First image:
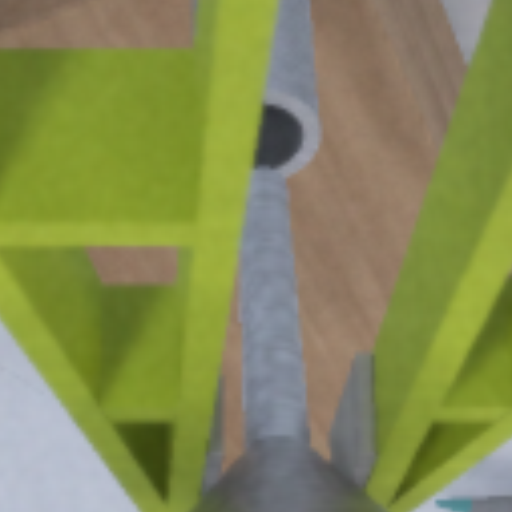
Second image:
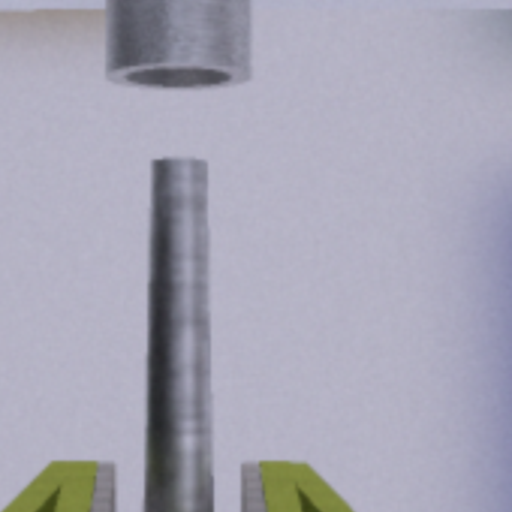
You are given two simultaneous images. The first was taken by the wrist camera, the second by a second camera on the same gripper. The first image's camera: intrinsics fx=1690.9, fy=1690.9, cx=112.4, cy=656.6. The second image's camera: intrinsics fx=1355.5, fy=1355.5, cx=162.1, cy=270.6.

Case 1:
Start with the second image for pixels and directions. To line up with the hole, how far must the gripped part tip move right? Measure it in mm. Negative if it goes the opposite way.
-0.1
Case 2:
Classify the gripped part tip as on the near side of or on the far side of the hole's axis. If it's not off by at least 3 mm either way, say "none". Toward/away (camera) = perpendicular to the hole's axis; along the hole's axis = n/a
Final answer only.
none
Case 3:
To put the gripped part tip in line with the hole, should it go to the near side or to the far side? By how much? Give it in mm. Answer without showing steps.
1.0 mm to the far side
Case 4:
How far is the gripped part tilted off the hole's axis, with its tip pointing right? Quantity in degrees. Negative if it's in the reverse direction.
0
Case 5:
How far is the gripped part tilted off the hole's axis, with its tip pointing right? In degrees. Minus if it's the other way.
0
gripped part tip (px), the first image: (262, 185)
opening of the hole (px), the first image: (257, 138)
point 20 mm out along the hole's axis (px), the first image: (266, 282)
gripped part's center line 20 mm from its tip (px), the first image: (271, 336)
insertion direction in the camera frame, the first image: [0.00, -0.87, 0.49]
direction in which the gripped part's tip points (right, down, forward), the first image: [0.00, -0.87, 0.49]
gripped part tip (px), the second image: (179, 161)
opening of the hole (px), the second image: (178, 77)
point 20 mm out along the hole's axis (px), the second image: (178, 298)
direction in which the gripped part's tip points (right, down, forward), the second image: [0.00, -1.00, 0.04]
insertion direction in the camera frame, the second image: [0.00, -1.00, 0.04]
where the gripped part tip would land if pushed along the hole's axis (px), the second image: (179, 75)
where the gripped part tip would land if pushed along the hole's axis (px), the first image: (259, 131)
